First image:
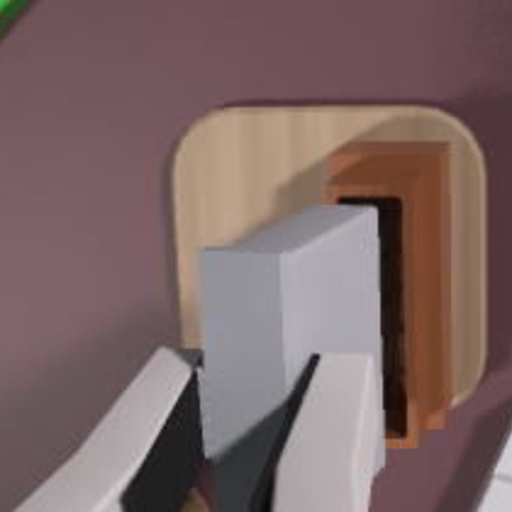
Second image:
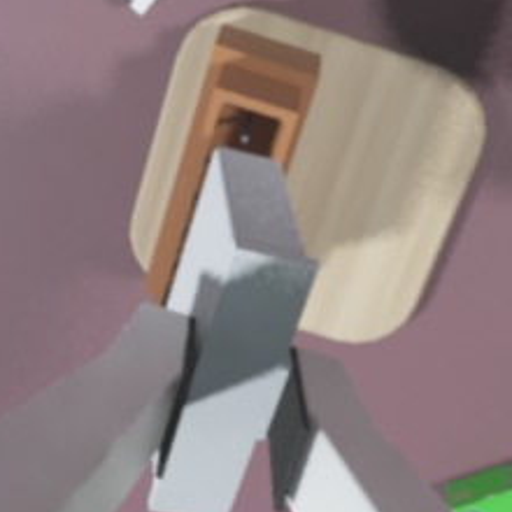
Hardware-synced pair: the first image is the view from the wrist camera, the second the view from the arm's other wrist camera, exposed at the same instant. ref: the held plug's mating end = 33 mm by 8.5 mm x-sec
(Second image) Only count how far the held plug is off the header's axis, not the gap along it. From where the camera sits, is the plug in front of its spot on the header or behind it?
behind
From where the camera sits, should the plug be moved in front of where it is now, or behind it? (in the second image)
in front
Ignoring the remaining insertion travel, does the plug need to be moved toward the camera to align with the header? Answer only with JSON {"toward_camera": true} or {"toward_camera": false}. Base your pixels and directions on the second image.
{"toward_camera": true}
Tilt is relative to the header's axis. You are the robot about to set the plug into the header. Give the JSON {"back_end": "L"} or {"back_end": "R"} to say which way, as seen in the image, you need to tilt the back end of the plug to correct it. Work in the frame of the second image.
{"back_end": "L"}
